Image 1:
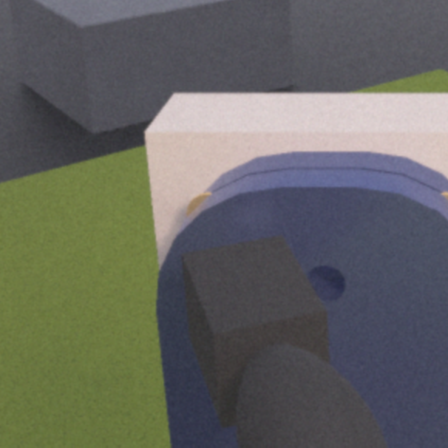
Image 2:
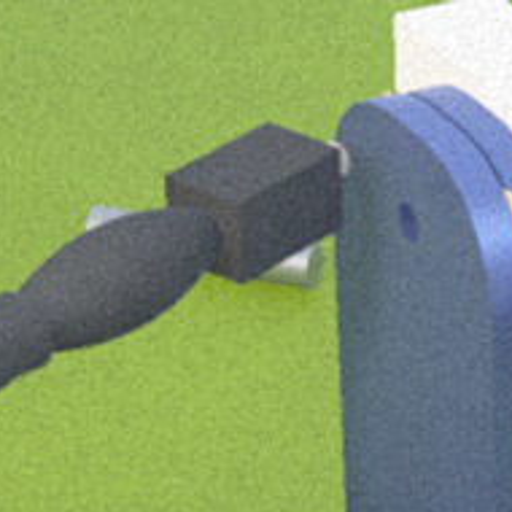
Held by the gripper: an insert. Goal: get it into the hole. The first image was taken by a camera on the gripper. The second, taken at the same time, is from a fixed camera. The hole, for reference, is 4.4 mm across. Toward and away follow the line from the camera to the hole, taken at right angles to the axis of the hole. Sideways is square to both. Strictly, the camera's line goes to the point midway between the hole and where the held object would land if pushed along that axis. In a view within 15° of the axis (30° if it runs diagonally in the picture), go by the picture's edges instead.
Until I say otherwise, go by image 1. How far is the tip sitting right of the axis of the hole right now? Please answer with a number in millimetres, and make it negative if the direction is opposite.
-11

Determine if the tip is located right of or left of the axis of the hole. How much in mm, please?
11 mm left

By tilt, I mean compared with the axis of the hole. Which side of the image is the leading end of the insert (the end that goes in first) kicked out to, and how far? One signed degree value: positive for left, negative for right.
22°

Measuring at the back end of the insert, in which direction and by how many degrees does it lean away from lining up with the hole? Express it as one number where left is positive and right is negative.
-22°

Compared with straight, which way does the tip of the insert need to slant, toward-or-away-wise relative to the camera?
Toward the camera
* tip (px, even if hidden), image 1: x=226, y=264
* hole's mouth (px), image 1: x=325, y=283
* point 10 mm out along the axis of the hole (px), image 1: x=311, y=332
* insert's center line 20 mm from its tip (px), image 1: x=270, y=361
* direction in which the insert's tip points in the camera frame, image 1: [-0.40, -0.30, 0.87]
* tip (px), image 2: x=336, y=158
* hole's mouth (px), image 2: x=408, y=222
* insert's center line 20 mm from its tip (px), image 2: x=212, y=225
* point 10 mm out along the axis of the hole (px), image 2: x=324, y=243
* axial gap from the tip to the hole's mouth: 4 mm
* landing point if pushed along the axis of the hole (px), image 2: x=366, y=151
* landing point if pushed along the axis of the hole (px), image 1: x=233, y=248
